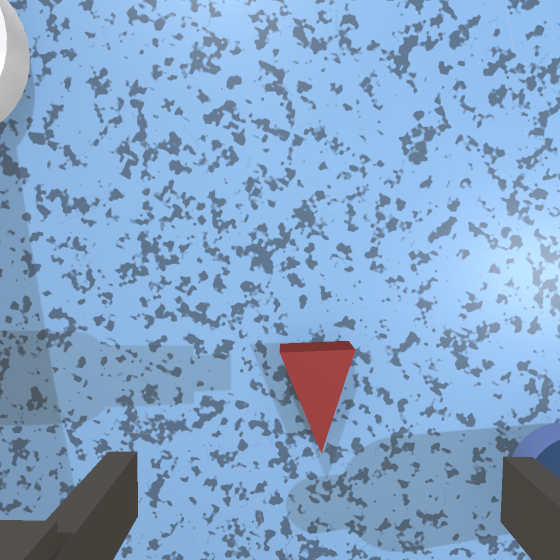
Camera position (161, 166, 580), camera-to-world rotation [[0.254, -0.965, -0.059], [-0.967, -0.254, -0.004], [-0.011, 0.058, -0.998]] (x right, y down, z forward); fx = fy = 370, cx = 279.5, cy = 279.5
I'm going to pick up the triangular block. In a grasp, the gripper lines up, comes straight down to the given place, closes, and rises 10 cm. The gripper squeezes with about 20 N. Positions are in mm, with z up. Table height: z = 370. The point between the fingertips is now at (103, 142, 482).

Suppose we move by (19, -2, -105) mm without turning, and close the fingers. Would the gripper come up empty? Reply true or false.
false

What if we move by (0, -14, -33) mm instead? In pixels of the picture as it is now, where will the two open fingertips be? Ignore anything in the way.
(212, 436) and (483, 440)

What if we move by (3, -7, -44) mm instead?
(201, 412) and (453, 415)

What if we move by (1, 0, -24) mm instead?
(166, 437) and (459, 441)

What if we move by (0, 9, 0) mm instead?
(108, 474) and (468, 479)

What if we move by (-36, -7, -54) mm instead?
(185, 488) and (417, 492)

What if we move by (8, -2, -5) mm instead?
(158, 447) and (503, 452)
